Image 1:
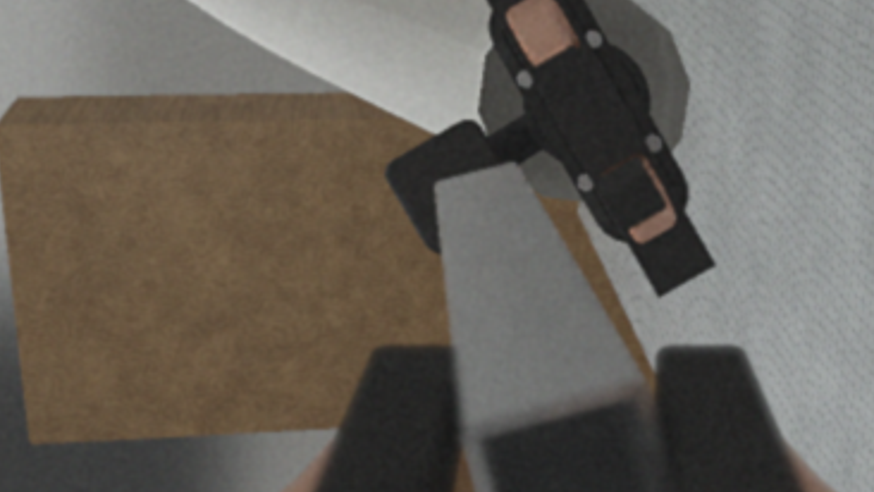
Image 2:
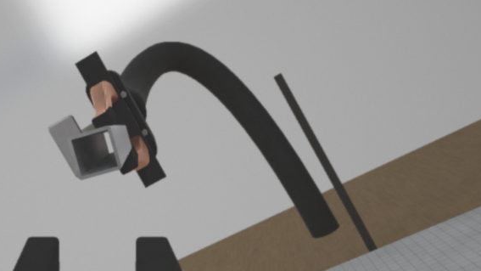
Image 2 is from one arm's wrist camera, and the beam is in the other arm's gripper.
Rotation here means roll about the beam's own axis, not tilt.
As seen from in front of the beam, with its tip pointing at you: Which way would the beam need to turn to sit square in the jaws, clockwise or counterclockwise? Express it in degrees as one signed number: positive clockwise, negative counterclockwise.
-13.7
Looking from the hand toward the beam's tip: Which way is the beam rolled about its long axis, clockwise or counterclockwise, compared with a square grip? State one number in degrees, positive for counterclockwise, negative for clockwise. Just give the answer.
13.7
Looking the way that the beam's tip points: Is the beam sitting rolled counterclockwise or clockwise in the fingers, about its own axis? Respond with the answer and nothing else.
counterclockwise
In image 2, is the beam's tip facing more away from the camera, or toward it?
toward
